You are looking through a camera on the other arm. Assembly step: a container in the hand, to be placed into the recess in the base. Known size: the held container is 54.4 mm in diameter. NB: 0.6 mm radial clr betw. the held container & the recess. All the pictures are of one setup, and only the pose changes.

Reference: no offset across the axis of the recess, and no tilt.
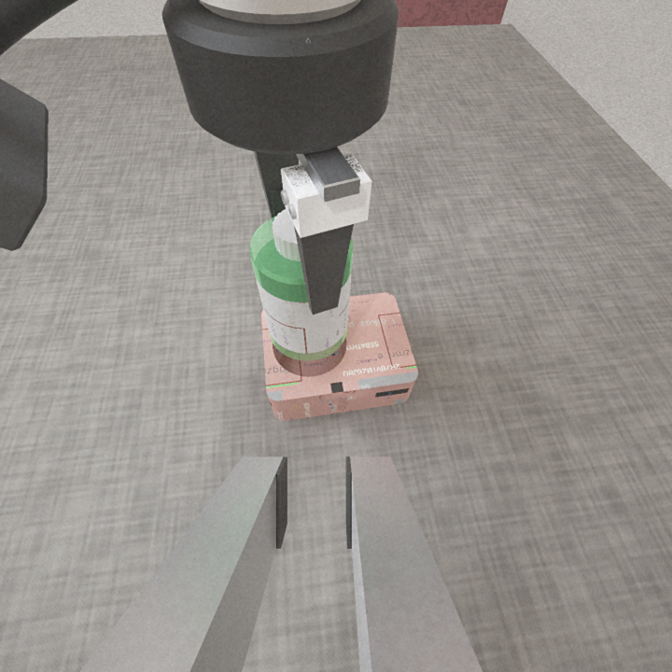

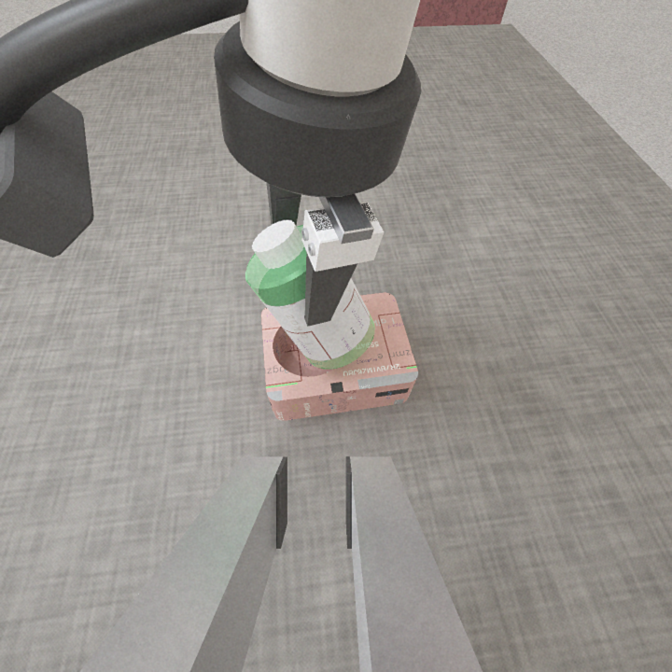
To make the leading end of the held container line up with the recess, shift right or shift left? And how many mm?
22.3 mm left

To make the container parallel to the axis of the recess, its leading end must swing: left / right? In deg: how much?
25° left

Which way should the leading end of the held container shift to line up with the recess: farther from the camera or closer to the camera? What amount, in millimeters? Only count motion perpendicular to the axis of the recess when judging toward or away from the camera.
4.5 mm farther

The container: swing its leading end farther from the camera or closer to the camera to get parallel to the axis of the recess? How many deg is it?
11° farther

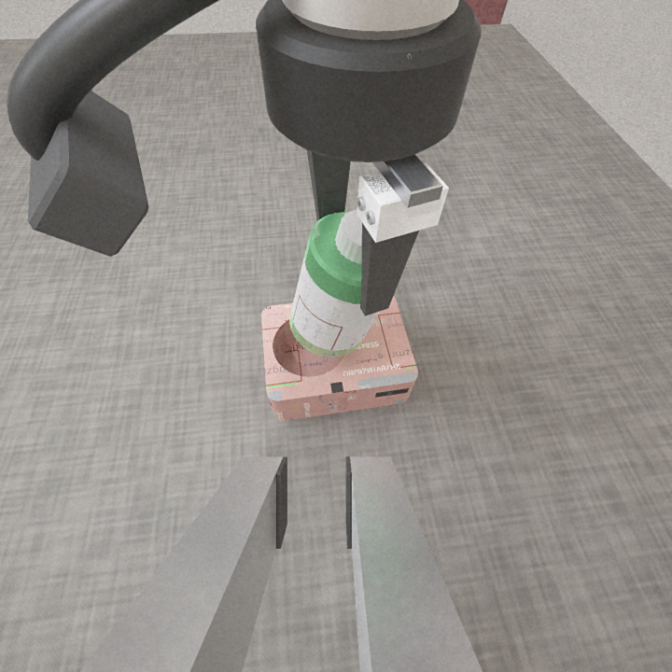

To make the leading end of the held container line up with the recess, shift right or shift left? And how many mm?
13.3 mm left

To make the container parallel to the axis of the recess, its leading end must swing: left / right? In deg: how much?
13° right

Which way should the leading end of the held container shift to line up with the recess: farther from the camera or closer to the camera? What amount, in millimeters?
3.8 mm closer

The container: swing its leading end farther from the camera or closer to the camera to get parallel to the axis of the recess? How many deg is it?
2° closer

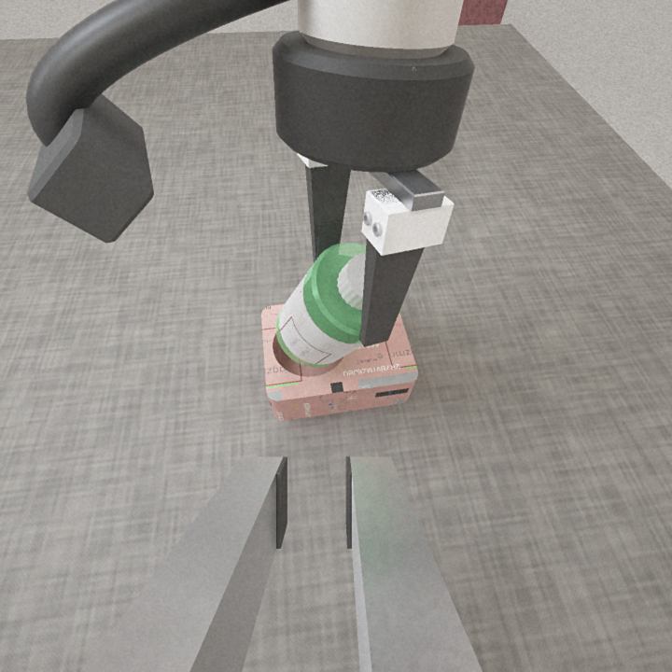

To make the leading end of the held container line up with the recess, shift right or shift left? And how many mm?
2.3 mm left

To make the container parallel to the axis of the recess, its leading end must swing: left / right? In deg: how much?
20° right

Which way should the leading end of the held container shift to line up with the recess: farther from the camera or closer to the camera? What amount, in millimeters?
2.0 mm closer

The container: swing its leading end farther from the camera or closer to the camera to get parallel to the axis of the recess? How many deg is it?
17° closer

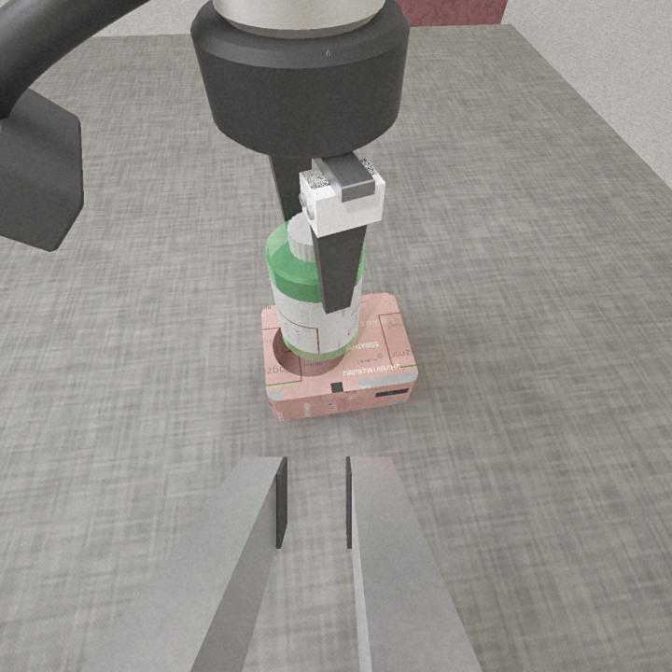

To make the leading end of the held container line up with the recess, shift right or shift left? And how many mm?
8.1 mm left

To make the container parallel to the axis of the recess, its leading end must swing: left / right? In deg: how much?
1° left

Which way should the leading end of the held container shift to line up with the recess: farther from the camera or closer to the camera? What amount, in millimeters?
2.1 mm closer

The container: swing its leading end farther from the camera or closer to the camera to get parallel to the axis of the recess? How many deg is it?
1° farther

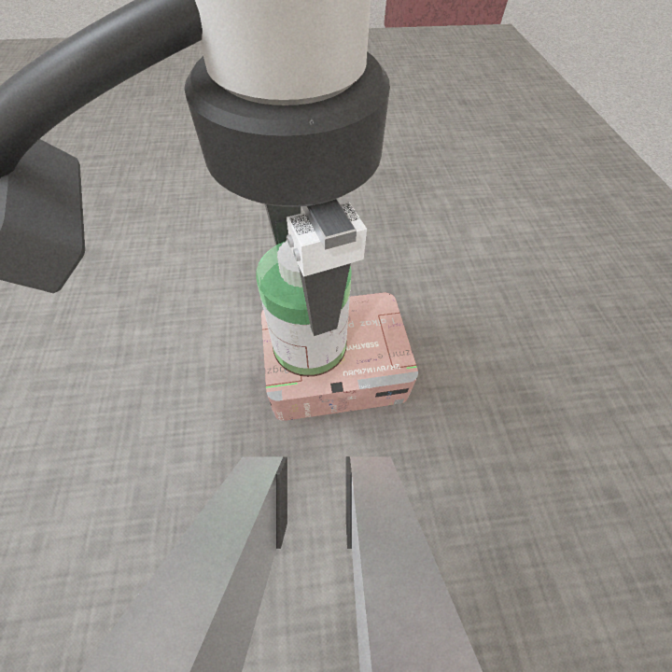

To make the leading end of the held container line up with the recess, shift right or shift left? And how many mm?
0.1 mm left

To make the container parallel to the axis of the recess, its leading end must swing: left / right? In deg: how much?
0°

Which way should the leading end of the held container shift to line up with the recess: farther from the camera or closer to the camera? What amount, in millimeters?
0.2 mm farther

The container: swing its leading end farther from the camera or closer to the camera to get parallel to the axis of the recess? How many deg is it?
0°

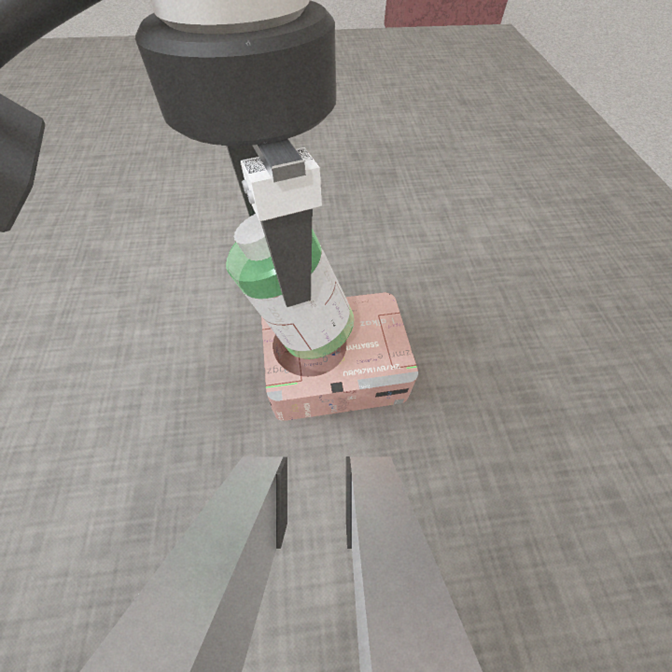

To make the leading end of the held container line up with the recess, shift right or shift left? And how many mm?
7.5 mm left

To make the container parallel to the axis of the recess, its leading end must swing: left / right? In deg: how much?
20° left

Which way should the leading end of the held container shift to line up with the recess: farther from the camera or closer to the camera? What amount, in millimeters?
3.7 mm closer

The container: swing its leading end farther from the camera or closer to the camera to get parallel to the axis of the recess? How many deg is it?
7° farther
